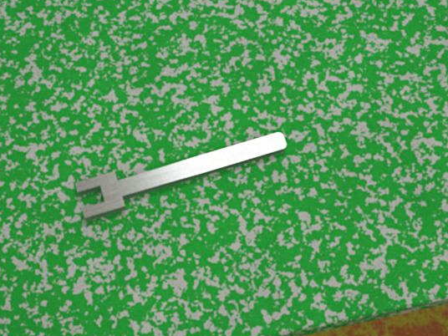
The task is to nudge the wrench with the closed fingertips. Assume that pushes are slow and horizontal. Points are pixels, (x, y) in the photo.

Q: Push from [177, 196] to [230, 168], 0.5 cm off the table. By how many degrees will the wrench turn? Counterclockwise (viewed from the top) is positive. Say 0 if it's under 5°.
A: 0
